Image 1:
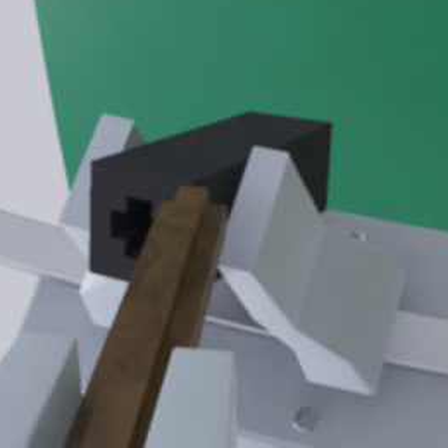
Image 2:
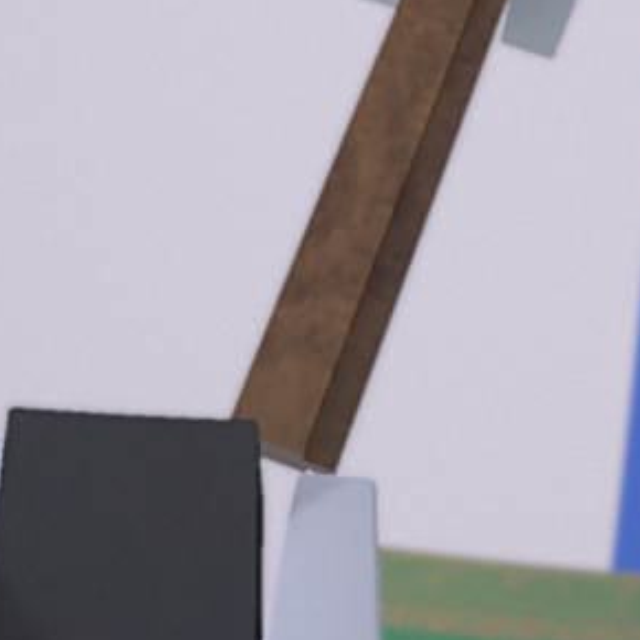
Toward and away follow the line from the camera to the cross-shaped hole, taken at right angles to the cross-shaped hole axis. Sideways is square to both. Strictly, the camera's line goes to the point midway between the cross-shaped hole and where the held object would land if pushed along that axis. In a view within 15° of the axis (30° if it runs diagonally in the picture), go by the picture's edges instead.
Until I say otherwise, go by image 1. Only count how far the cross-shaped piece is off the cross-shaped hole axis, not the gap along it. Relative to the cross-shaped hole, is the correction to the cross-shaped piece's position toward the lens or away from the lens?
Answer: Away from the lens

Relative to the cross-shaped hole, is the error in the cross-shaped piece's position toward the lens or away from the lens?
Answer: Toward the lens

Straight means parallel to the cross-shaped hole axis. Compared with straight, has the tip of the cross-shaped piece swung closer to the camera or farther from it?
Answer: farther

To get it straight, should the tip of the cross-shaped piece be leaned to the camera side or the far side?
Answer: Lean it 12° to the camera side.

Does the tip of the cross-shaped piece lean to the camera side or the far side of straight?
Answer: It leans to the far side, by 12°.

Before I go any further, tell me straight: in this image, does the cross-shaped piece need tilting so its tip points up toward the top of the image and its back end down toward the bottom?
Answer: No

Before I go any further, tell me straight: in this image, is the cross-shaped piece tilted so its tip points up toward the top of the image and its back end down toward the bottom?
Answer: Yes
